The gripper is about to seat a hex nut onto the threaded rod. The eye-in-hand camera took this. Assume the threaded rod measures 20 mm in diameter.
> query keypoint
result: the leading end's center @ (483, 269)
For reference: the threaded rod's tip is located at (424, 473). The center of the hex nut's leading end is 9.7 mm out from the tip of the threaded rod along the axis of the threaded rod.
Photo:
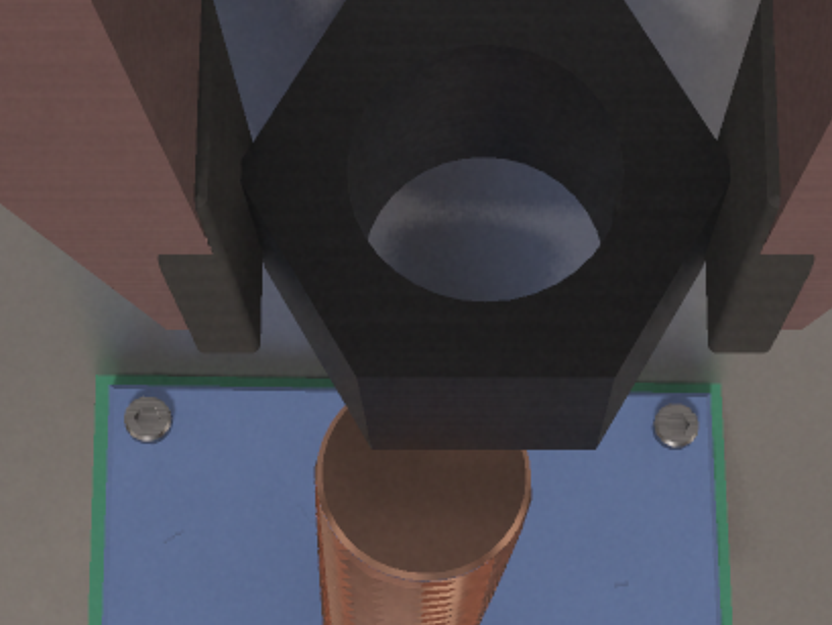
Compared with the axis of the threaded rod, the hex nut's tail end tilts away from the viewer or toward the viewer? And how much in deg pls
1 degree toward
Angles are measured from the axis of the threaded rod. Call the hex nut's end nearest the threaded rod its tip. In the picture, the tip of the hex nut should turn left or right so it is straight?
left
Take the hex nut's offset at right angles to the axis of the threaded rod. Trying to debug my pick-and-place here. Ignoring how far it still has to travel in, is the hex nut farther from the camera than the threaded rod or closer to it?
Farther
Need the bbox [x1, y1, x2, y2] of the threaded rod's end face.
[323, 377, 525, 572]
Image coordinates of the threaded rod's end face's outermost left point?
(324, 453)
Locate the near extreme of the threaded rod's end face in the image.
(405, 571)
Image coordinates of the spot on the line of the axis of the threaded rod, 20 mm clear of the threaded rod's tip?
(438, 395)
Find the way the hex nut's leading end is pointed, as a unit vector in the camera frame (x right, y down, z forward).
[0.00, 0.18, 0.98]
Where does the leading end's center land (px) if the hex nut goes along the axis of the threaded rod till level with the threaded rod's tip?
(473, 314)
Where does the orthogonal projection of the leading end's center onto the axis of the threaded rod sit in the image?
(430, 438)
